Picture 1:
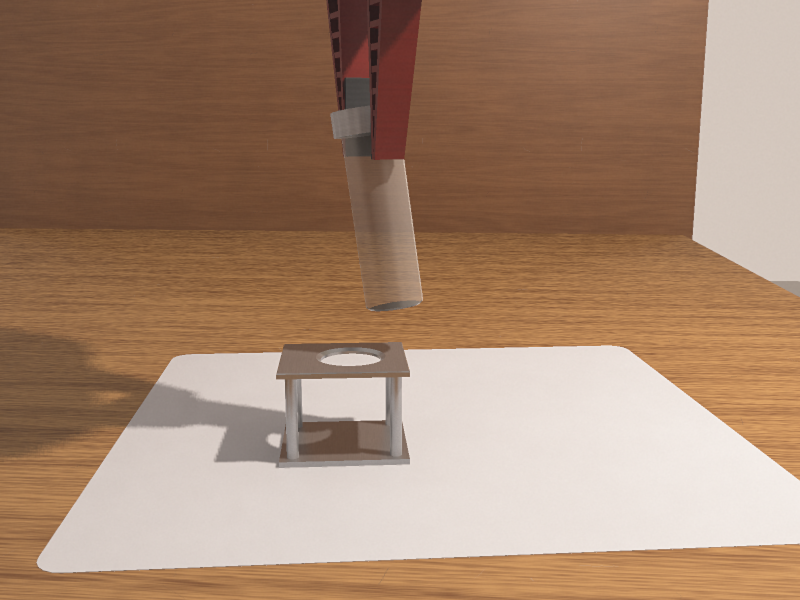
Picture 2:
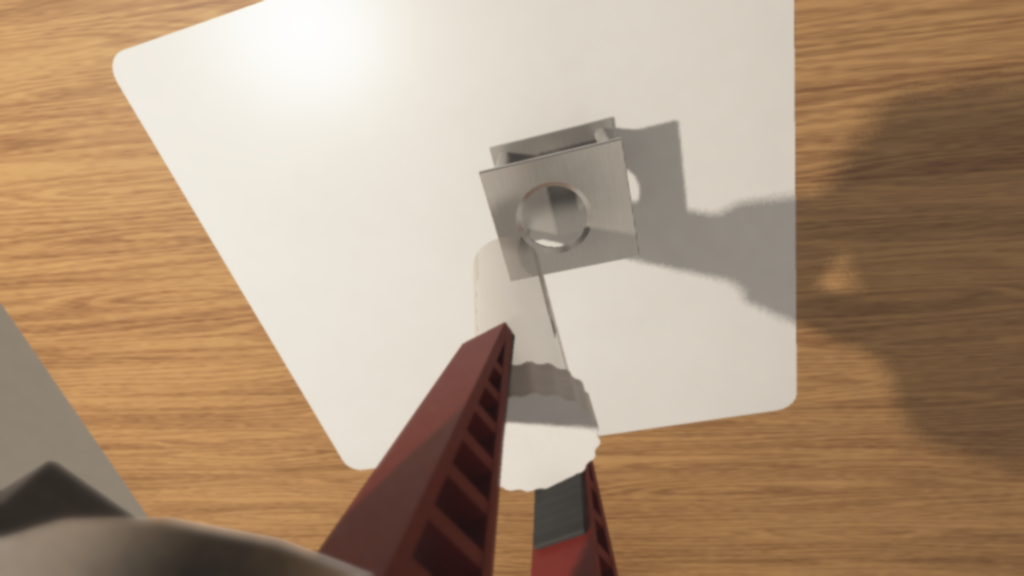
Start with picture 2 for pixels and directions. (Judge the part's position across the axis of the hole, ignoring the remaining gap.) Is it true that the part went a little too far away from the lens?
Yes
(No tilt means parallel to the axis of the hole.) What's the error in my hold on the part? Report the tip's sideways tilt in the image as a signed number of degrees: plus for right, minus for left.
-8°
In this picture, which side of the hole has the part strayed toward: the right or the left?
It has strayed toward the left.
